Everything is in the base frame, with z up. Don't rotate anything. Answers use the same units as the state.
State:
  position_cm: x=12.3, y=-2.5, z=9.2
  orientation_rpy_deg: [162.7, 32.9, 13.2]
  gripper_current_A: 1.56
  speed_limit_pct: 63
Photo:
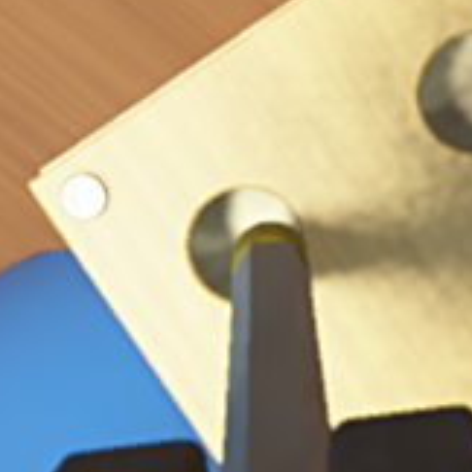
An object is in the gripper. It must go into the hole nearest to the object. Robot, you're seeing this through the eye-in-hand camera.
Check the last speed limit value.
63%
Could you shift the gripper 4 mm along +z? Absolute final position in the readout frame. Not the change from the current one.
x=12.3, y=-2.5, z=9.6
